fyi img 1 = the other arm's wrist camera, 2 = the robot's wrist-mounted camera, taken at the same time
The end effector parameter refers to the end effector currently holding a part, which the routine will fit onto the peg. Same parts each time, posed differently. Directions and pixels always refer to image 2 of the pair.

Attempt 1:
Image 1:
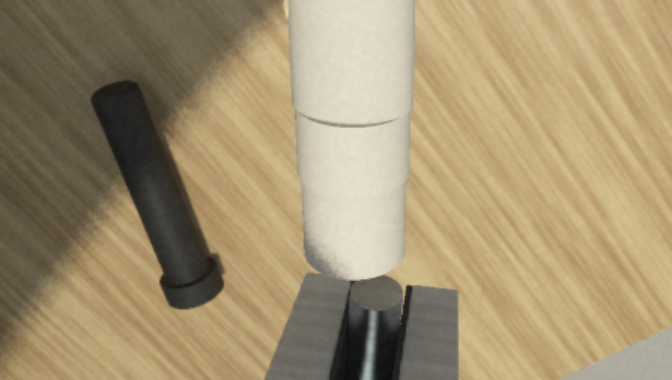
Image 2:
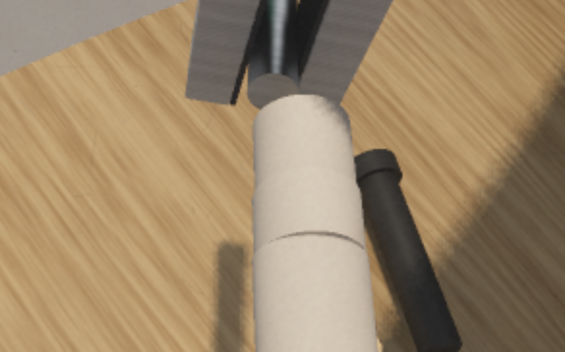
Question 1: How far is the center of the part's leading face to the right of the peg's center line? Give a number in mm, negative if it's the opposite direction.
4

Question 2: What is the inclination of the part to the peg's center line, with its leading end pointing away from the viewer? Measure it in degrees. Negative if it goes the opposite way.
-8

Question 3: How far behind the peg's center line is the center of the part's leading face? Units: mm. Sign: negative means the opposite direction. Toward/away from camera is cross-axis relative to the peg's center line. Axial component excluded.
-4

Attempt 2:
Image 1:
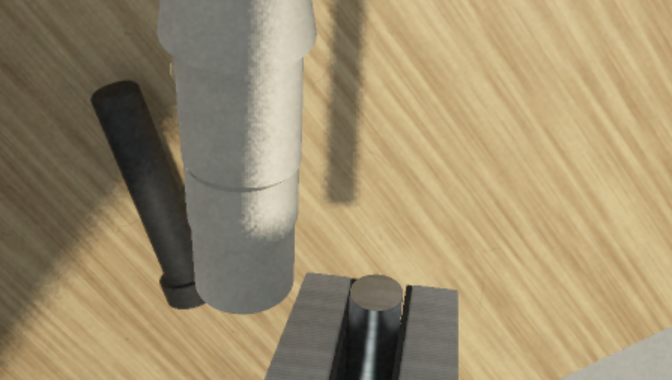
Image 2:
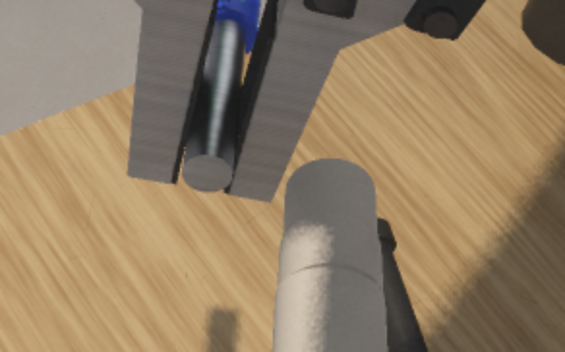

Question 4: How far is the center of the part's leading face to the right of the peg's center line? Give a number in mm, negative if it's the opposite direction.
19

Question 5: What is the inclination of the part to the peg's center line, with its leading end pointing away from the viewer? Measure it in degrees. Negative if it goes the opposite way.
3

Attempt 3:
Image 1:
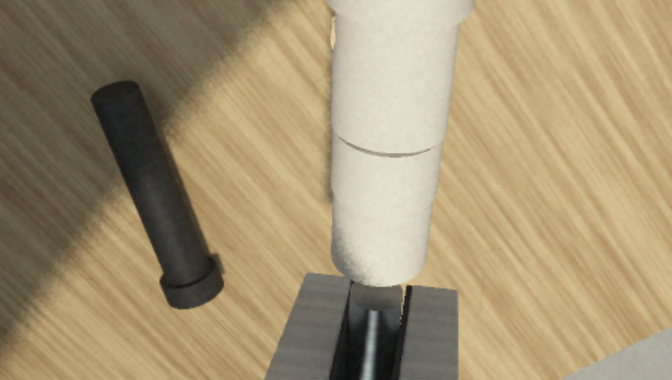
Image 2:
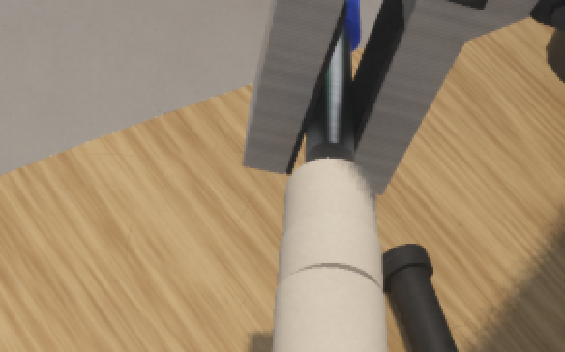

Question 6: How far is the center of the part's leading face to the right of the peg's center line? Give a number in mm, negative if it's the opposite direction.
0

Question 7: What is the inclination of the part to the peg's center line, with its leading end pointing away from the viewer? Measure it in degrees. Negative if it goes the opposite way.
0

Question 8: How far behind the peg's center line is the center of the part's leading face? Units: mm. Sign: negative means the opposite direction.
0

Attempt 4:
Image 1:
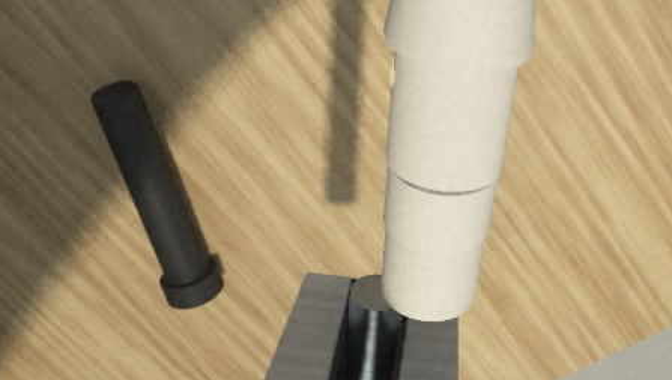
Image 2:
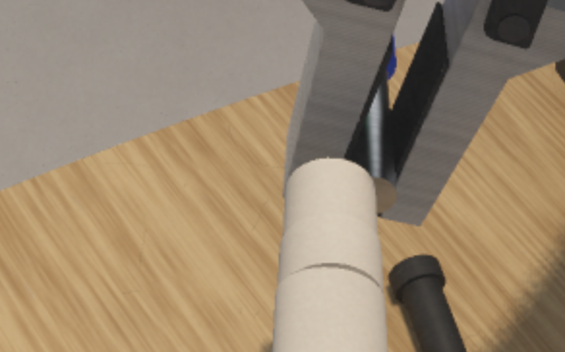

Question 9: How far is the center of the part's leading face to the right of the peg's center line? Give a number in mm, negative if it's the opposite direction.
-6

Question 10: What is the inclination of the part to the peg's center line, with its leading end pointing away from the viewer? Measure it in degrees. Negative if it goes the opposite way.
0

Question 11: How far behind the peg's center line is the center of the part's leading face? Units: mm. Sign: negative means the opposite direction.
-5

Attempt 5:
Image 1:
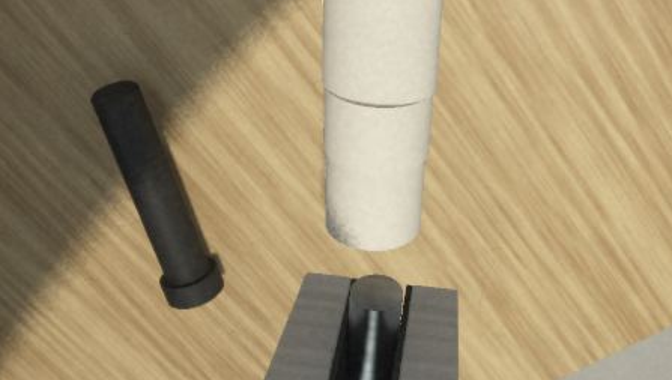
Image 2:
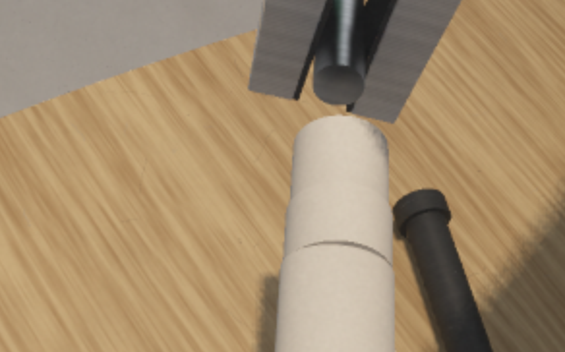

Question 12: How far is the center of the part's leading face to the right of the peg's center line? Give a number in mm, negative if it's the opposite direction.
1

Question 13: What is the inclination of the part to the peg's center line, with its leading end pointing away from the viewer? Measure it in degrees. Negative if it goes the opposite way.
-6

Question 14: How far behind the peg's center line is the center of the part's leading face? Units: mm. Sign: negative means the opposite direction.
4
